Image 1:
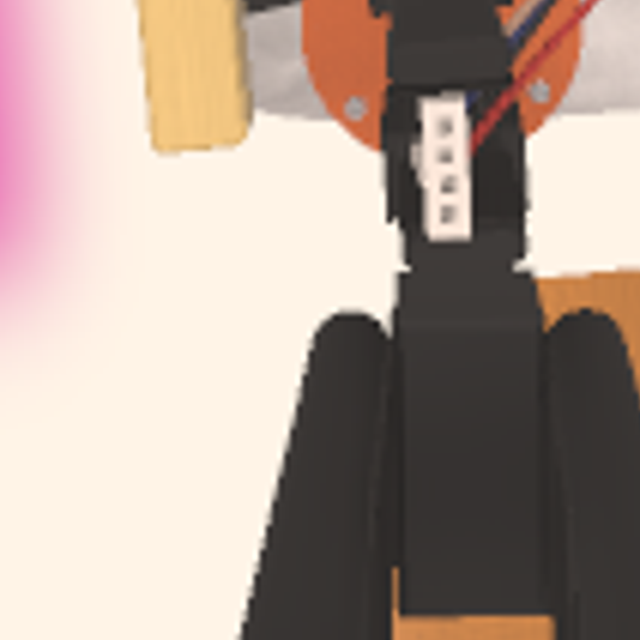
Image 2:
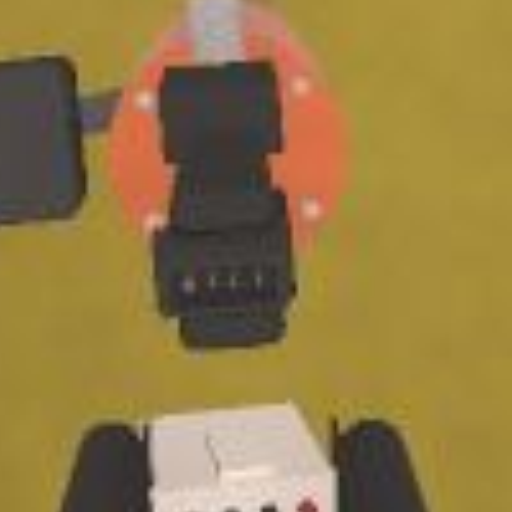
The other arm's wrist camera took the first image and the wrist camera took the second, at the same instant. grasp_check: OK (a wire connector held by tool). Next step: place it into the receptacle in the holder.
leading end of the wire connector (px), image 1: [446, 170]
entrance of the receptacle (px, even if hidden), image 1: [462, 360]
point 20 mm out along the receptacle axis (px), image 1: [456, 290]
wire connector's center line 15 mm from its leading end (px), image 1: [445, 158]
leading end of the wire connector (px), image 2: [219, 435]
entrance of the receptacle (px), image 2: [222, 286]
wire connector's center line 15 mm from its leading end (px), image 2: [238, 484]
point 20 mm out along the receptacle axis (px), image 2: [222, 319]
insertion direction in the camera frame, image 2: [0.02, -0.01, 1.00]
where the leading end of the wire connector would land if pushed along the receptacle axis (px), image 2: [223, 287]
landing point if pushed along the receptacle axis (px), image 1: [463, 360]
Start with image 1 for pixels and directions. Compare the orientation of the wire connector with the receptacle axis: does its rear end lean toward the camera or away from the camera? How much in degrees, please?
away, 9°
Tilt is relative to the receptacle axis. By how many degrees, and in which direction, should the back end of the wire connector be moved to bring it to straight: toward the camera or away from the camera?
9°, toward the camera
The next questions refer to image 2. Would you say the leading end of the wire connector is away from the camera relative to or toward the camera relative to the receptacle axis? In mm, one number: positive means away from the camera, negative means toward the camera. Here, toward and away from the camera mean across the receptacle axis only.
0.1
